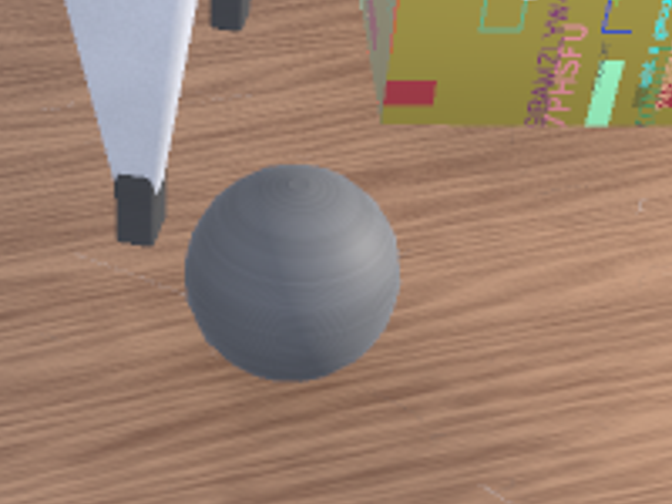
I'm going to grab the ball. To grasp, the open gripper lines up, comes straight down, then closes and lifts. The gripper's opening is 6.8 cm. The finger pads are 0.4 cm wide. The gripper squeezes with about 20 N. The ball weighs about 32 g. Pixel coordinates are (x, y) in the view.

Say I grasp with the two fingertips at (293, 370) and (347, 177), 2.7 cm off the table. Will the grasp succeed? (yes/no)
yes
